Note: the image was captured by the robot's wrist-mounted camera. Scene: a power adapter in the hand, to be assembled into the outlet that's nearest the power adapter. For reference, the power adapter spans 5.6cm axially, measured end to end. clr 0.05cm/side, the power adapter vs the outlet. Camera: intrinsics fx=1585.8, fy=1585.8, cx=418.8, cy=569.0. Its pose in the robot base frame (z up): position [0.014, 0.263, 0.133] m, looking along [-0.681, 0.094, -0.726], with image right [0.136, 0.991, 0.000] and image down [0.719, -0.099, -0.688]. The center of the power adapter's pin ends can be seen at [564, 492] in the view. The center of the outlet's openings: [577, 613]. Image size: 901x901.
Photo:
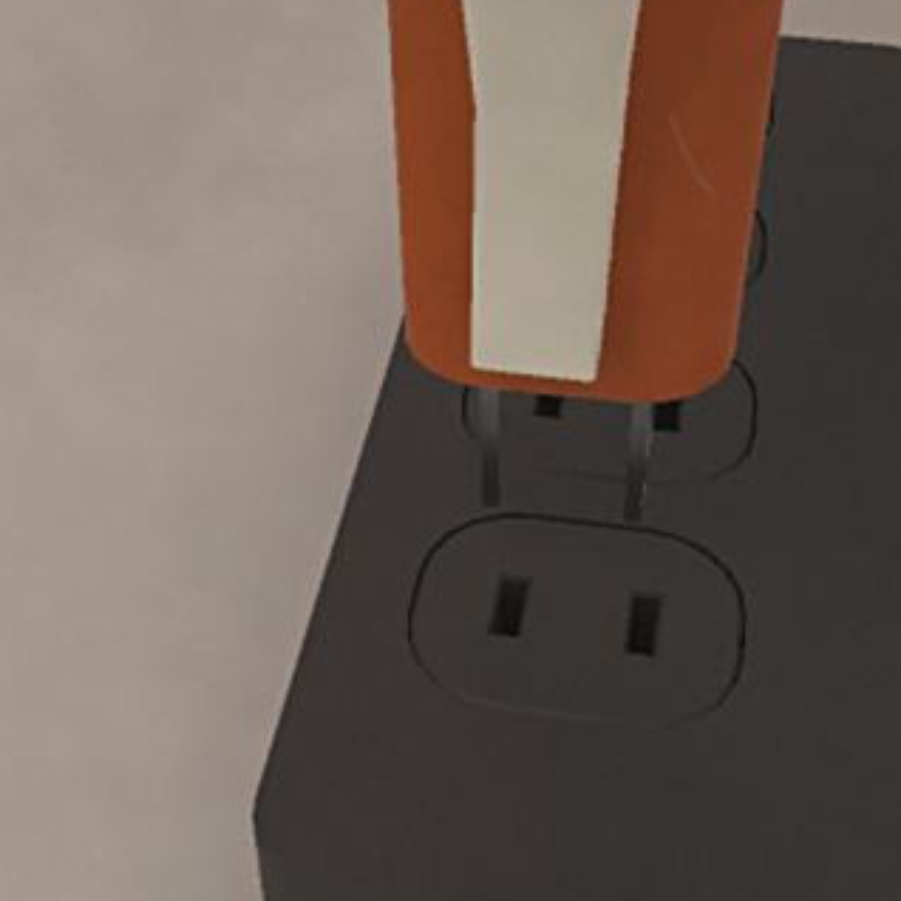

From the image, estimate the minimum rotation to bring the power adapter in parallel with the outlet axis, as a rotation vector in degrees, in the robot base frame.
[-2, -1, 0]
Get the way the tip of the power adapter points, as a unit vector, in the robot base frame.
[-0.01, 0.04, -1.00]
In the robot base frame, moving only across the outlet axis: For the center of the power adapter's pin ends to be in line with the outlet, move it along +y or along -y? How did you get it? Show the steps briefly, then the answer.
Move right ≈ 2.2 mm, along [0.27, 0.96, 0.00]
Move to the far side ≈ -3.7 mm, along [-0.96, 0.27, 0.00]
y: 2.2 × 0.96 + -3.7 × 0.27 = 1.1 mm
So: +y
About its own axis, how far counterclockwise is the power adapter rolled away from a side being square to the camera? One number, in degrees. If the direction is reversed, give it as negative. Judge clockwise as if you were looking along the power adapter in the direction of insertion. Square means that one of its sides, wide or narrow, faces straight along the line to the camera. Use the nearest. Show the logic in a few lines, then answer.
Across its tip, its midline runs from [487, 484] to [643, 501]
Square to the camera, that would run from [486, 489] to [643, 495]
So it's rolled about 5° clockwise
So: -5
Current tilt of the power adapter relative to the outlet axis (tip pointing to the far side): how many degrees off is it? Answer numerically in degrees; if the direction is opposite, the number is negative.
+1
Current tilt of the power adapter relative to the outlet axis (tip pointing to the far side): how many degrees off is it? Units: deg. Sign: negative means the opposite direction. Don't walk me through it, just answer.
+1
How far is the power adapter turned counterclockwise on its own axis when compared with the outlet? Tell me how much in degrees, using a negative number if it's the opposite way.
0
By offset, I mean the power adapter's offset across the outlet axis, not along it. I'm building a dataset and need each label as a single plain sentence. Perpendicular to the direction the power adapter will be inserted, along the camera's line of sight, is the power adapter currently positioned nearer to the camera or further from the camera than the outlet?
It is positioned further from the camera.
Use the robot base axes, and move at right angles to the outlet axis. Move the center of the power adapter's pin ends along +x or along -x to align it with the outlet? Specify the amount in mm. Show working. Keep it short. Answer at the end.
Move right ≈ 2.2 mm, along [0.27, 0.96, 0.00]
Move to the far side ≈ -3.7 mm, along [-0.96, 0.27, 0.00]
x: 2.2 × 0.27 + -3.7 × -0.96 = 4.1 mm
So: +x, 4.1 mm
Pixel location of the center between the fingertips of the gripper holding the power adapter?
[556, 258]
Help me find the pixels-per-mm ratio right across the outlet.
10.6
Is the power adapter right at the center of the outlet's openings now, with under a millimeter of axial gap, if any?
no
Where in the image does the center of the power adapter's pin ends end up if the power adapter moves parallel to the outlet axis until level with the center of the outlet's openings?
[556, 582]
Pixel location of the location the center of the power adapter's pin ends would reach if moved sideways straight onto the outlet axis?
[586, 523]
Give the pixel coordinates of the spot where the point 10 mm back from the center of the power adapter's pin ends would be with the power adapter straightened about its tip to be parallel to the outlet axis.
[572, 408]
